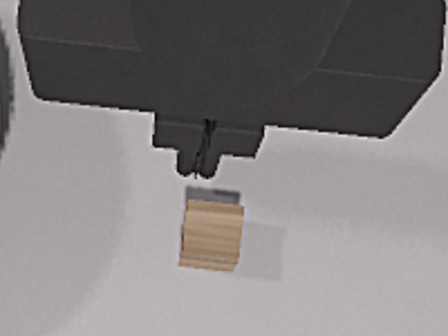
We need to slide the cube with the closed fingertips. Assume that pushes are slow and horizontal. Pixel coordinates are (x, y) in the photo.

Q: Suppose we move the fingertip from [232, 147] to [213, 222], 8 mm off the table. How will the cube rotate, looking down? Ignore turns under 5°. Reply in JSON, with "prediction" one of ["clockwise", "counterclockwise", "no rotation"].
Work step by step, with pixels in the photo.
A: In the photo, it goes mostly down.
The center of mass is at [210, 236].
The push's line passes through the center of mass.
Pushing down, through the center of mass, slides it with almost no turn.
Answer: {"prediction": "no rotation"}
